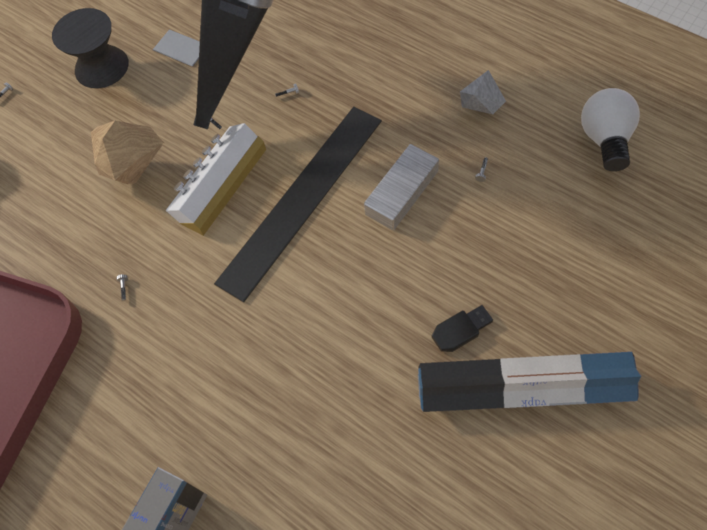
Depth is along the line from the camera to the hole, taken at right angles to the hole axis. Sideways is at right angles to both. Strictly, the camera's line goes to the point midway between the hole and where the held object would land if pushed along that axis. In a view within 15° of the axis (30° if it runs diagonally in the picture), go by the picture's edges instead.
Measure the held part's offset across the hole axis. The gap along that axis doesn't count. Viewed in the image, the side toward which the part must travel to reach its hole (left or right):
Right

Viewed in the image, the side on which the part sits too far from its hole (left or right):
Left
